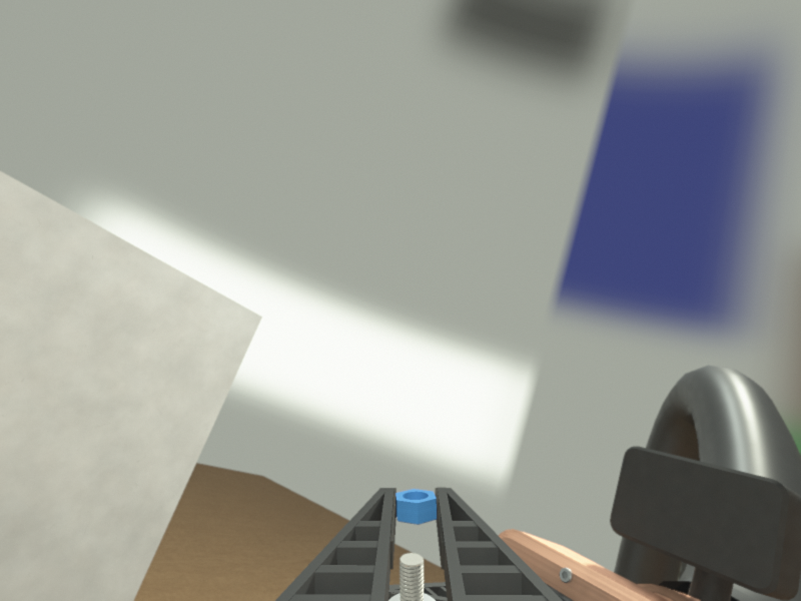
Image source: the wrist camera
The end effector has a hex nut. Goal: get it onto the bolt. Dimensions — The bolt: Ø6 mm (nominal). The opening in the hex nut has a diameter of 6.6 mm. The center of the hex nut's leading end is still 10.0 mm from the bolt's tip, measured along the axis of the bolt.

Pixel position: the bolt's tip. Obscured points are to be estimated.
[411, 559]
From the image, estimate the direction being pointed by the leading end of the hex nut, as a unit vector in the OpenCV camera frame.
[0.03, 0.99, -0.10]
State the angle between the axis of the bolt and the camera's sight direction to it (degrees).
61°
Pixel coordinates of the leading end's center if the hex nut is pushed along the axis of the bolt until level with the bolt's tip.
[416, 557]
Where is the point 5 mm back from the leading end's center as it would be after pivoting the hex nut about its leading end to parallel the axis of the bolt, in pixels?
[415, 496]
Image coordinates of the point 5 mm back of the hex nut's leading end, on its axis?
[415, 496]
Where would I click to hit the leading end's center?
[416, 516]
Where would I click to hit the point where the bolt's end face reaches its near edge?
[411, 565]
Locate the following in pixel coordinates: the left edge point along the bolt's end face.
[399, 558]
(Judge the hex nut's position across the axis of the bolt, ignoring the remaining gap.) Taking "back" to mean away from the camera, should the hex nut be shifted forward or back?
forward
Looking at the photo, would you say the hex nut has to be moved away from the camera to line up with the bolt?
No
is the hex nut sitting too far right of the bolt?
yes
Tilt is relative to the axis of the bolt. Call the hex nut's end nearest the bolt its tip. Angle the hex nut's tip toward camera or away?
away
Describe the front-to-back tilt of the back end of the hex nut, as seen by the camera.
Leaning away from the camera
